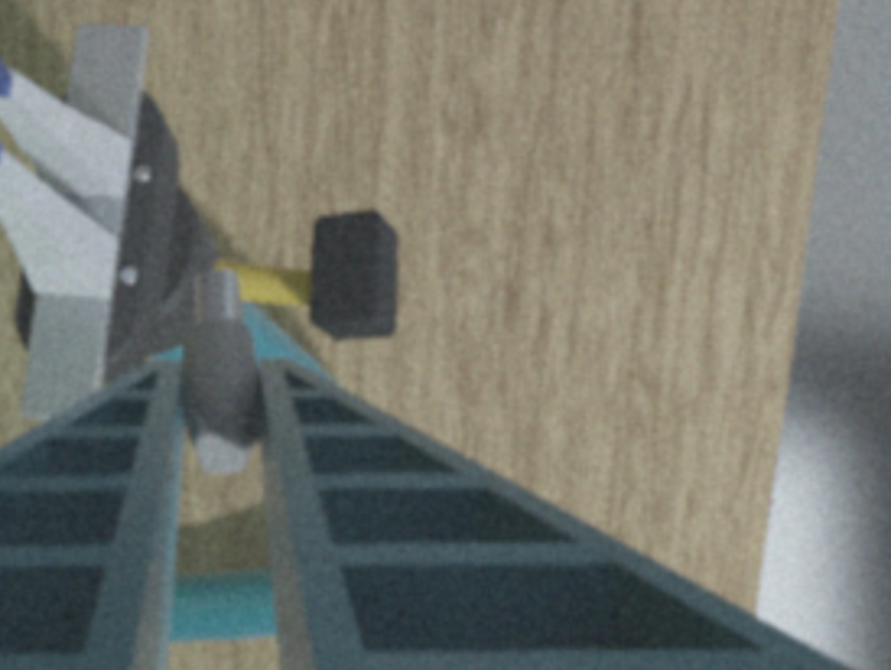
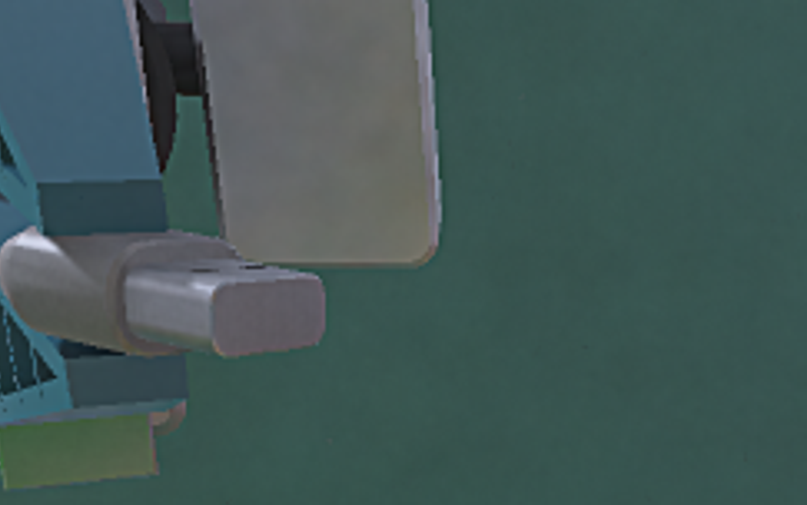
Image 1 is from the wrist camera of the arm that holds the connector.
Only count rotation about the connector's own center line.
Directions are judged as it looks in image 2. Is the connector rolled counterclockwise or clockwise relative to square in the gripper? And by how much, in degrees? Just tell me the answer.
Clockwise, 6.5°
